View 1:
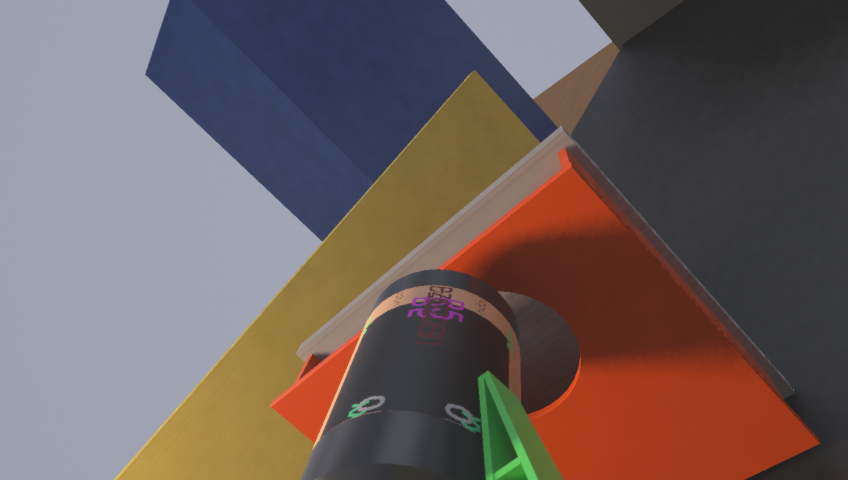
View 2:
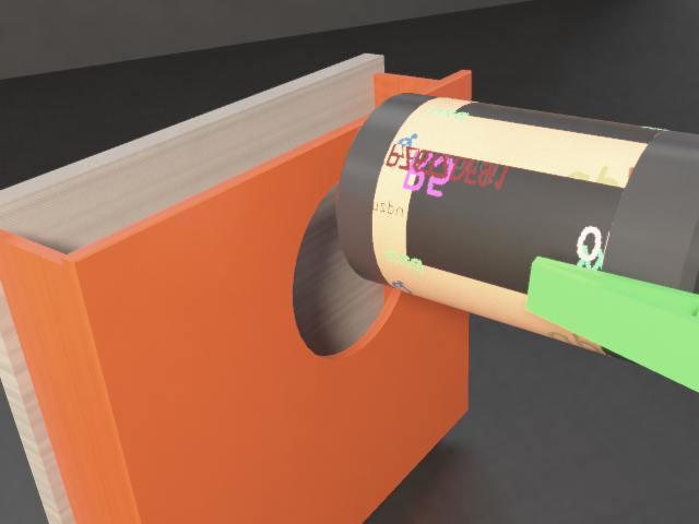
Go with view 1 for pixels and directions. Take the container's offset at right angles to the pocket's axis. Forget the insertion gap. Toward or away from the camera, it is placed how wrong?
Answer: Too much toward the camera

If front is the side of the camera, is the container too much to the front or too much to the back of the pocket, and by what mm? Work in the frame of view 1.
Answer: Too much to the front, 16 mm.

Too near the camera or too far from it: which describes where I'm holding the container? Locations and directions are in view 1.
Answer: Too near the camera.

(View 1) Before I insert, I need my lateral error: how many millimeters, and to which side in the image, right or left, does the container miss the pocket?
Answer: 19 mm, left

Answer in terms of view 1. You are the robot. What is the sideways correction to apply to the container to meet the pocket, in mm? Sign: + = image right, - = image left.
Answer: +19 mm
